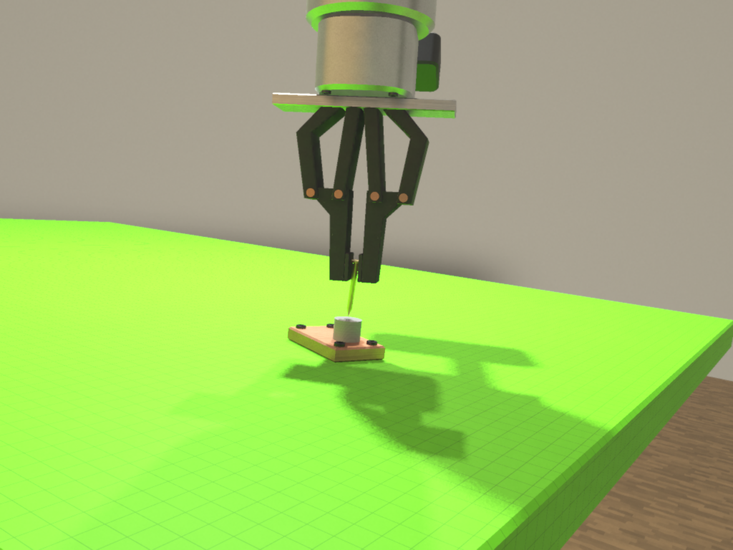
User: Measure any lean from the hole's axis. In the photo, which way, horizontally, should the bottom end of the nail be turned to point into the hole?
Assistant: Right
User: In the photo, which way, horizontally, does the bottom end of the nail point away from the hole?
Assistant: Left
